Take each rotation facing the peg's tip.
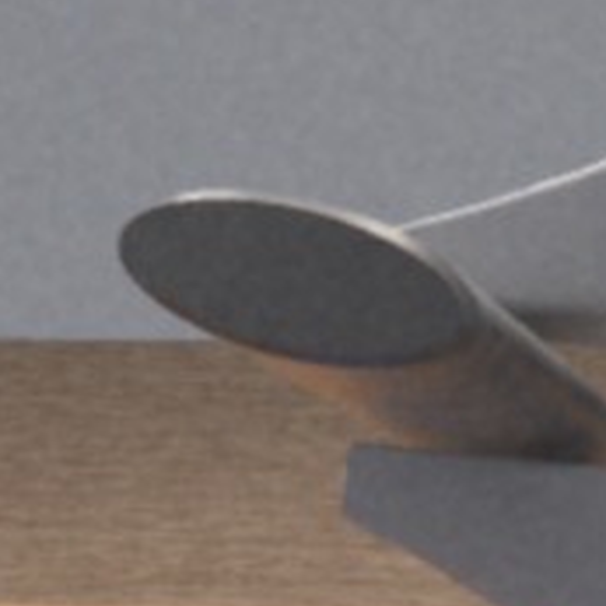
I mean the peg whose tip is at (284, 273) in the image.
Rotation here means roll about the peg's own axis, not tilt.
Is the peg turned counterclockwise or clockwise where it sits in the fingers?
Clockwise
